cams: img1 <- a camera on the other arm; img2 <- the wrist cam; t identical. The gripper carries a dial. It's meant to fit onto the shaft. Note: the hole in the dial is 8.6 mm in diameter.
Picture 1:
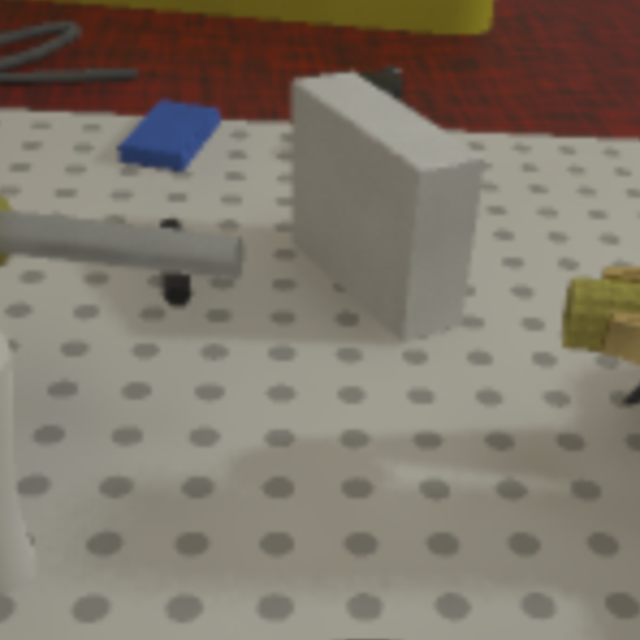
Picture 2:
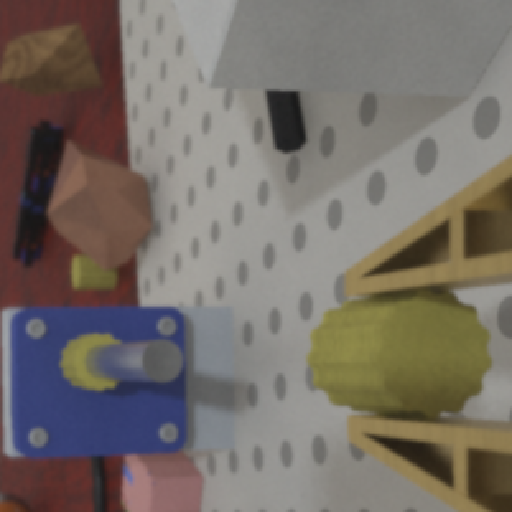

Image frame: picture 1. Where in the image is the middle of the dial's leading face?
(567, 312)
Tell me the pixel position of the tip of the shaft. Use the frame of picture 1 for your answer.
(239, 258)
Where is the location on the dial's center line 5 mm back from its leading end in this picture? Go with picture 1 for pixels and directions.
(593, 315)
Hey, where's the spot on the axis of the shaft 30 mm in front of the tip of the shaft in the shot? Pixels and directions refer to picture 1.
(394, 275)
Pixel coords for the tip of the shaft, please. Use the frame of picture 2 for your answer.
(162, 360)
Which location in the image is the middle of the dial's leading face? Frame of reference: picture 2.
(358, 355)
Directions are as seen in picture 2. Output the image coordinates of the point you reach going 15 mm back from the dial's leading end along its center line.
(431, 353)
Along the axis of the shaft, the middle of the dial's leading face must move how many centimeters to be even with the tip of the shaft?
6.44 cm
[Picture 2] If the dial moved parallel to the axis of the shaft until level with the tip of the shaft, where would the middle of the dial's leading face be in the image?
(182, 359)
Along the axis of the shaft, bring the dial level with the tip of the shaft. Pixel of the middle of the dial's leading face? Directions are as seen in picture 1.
(240, 275)
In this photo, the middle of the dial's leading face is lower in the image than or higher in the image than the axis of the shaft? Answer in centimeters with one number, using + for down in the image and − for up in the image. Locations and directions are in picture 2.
-0.03
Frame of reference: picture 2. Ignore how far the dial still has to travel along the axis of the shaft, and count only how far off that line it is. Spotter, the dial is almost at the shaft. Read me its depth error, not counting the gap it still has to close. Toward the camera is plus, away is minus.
-4.0 mm
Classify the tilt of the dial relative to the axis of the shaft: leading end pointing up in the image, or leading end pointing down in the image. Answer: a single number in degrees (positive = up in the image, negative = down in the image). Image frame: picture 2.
0
